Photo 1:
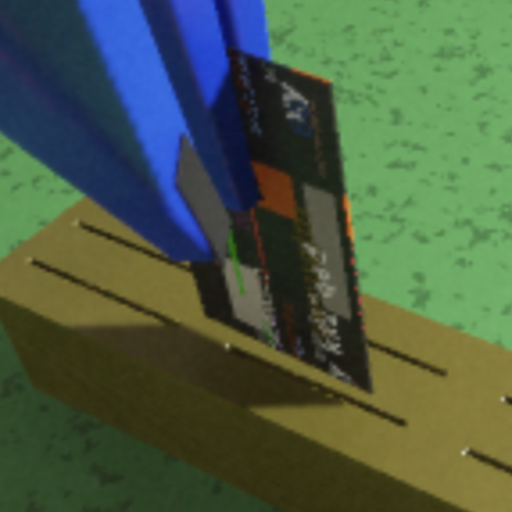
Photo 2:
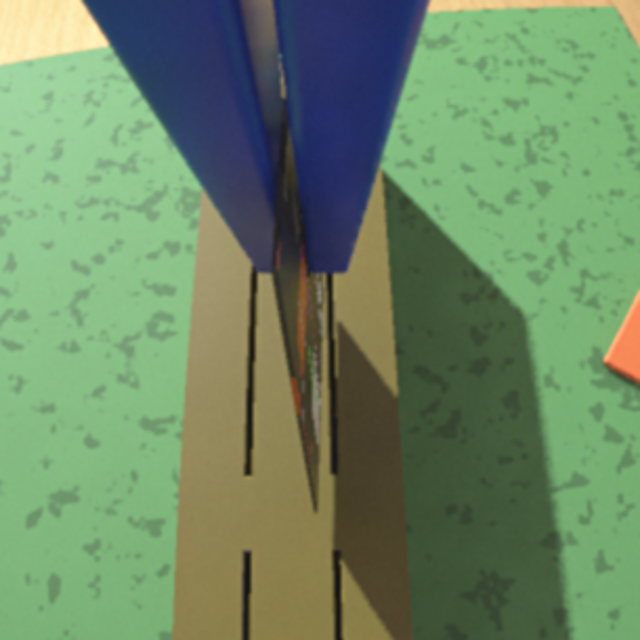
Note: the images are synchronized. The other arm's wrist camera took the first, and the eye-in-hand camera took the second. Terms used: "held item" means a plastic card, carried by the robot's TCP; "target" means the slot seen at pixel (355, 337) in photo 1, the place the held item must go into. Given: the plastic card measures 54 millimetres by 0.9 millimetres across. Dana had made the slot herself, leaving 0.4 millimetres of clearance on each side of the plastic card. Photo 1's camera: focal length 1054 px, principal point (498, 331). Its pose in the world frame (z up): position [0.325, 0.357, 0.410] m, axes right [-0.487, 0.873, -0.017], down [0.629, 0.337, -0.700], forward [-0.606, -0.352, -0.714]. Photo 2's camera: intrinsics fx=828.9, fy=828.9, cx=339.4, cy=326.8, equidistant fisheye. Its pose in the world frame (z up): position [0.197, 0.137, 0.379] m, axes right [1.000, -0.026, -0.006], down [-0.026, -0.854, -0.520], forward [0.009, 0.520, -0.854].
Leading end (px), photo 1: (286, 353)
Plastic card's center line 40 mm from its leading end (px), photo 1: (259, 229)
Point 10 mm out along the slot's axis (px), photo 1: (350, 309)
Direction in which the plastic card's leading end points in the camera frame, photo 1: [0.01, 0.72, 0.70]
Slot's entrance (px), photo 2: (251, 363)
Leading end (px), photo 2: (319, 395)
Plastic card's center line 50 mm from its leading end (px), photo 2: (303, 260)
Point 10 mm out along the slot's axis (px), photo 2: (247, 341)
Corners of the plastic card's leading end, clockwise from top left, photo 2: (320, 297), (323, 297), (318, 506), (314, 506)
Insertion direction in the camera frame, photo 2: [0.01, 0.52, 0.85]
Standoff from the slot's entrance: 3.3 mm
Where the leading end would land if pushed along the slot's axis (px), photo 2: (319, 402)
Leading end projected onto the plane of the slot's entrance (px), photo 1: (288, 362)
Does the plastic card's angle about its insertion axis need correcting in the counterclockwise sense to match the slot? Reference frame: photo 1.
Yes.
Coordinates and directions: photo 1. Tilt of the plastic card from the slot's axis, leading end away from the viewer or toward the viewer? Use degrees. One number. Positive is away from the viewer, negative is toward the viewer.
-1.0
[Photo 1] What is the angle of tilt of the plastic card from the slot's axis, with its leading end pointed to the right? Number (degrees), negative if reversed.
-0.9
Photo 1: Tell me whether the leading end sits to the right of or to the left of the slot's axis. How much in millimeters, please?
Left, 17.9 mm
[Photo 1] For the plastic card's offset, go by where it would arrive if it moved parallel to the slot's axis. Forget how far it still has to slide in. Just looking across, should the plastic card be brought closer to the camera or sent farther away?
farther away
